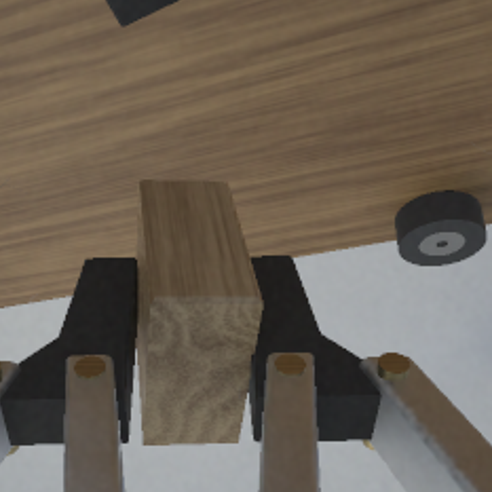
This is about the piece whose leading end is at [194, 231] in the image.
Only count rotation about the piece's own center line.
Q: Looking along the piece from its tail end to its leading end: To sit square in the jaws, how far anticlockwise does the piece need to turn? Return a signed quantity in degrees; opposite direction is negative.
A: +5
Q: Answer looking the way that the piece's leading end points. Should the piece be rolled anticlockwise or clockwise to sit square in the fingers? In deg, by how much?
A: 5° anticlockwise
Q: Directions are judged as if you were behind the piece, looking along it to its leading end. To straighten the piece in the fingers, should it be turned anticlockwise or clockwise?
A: anticlockwise
